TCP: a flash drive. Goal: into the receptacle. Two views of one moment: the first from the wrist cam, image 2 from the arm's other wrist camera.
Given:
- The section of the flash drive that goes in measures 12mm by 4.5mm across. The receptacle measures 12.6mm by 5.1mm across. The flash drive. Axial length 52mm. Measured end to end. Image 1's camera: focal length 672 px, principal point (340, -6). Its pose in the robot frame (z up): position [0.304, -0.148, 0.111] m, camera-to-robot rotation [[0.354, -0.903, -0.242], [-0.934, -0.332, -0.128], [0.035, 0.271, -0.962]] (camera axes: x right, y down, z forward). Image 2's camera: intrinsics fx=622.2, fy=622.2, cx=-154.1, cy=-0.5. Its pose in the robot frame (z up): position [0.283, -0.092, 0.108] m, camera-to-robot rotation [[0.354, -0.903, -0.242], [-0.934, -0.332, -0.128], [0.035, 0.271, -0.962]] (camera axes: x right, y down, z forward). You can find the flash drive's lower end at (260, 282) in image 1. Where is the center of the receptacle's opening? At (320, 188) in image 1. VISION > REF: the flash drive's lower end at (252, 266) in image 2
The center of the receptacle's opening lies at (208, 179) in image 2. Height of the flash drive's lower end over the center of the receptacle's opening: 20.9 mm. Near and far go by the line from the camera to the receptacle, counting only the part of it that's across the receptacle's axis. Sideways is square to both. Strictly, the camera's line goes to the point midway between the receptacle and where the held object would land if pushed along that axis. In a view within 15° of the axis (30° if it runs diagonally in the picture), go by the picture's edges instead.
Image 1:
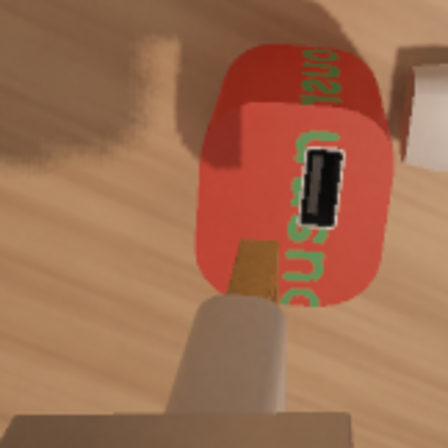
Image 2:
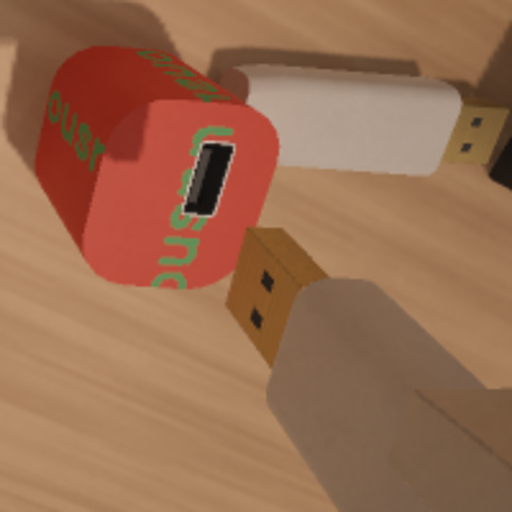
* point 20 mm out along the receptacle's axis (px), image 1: (322, 282)
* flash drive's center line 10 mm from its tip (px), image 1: (245, 352)
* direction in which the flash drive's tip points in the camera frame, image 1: [0.03, -0.30, 0.95]
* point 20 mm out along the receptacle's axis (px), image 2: (301, 266)
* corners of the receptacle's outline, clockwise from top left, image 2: (202, 142), (234, 144), (212, 215), (182, 213)
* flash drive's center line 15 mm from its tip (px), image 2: (339, 371)
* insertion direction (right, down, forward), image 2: [-0.04, -0.27, 0.96]
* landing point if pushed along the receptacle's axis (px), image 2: (164, 175)
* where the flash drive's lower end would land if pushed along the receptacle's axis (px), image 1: (271, 184)
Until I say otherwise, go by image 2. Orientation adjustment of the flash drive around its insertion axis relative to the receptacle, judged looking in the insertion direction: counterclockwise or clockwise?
clockwise
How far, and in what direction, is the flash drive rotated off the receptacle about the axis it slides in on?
4 degrees counterclockwise
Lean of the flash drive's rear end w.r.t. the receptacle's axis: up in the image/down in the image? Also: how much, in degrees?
4 degrees down
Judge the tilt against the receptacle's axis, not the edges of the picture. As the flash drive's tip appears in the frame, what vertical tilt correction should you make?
Tip tilted down
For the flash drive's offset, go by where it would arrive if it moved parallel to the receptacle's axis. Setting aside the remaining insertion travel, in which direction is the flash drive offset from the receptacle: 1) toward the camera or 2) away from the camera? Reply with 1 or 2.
1
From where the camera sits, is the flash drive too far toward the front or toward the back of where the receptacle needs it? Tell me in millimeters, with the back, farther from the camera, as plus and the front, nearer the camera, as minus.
-5.8 mm
